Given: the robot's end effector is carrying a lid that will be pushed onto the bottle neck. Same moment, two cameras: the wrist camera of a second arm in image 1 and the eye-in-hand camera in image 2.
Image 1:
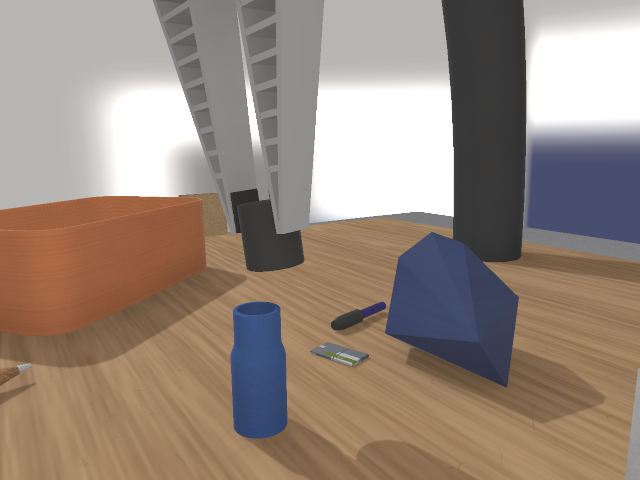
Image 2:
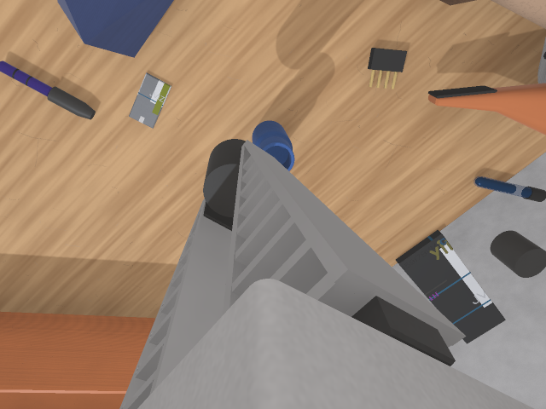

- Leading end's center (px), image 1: x=275, y=264
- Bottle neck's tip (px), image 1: x=256, y=308
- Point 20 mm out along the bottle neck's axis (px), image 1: x=255, y=262
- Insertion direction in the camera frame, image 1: [0.01, 0.98, 0.19]
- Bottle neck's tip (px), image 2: x=276, y=160
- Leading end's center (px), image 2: x=235, y=163
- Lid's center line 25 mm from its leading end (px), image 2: x=234, y=187
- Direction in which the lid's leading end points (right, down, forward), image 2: [-0.07, -0.52, 0.85]
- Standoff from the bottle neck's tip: 13.6 mm
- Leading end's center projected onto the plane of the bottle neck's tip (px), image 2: x=235, y=156
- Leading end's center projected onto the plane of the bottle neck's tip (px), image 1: x=276, y=293
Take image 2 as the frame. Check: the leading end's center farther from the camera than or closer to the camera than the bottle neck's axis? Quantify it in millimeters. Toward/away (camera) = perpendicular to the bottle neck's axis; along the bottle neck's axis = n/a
Closer, 5.8 mm
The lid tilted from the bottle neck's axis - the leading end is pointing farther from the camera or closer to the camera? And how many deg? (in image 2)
Closer, 6.9°
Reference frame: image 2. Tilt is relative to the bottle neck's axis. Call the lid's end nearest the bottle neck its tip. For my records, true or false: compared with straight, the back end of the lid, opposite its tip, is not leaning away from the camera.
False
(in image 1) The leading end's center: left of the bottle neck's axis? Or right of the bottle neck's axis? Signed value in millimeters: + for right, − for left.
+8.8
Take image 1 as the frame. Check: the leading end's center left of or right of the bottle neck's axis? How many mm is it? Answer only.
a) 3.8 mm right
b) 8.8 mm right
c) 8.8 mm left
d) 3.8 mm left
b
